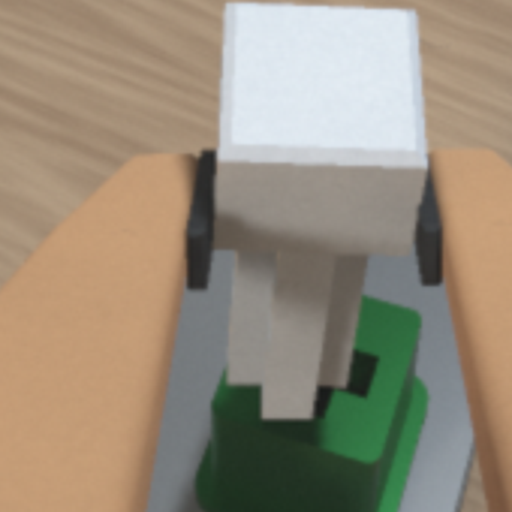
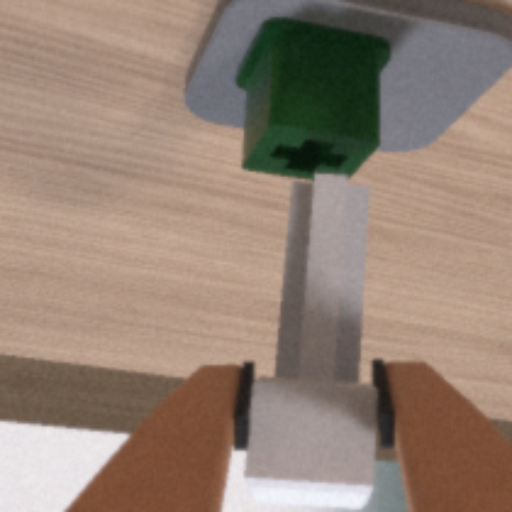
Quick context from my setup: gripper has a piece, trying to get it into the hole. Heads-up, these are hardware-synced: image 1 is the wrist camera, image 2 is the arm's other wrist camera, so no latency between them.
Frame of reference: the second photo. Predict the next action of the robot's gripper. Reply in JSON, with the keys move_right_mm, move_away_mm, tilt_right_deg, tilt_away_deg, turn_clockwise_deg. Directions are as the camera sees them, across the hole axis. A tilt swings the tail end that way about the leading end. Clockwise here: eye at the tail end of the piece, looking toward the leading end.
{"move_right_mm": -3.6, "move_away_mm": 5.0, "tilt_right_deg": 3, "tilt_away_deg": 1, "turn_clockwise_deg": 18}
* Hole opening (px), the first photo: [318, 361]
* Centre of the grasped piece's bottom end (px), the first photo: [286, 362]
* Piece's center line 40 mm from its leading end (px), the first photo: [317, 122]
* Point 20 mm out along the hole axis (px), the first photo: [324, 254]
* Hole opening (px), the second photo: [309, 156]
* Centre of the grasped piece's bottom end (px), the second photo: [330, 190]
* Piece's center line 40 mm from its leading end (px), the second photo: [311, 449]
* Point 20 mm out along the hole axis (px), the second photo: [305, 271]
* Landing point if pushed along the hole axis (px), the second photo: [331, 144]
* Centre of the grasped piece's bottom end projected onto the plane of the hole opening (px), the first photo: [285, 403]

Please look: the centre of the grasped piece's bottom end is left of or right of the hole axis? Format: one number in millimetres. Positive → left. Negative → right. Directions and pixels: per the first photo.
3.4

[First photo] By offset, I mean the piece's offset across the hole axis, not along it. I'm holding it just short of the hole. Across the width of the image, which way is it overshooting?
To the left.
